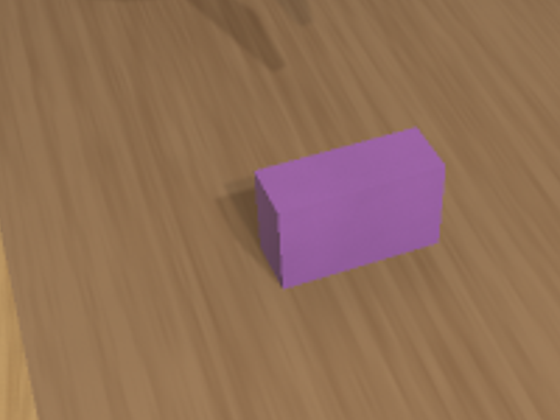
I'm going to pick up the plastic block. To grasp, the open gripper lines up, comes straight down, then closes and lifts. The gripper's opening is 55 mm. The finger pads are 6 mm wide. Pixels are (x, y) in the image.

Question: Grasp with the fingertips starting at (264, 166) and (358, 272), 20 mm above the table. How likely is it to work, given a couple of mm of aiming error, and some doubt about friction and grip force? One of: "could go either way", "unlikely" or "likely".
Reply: likely
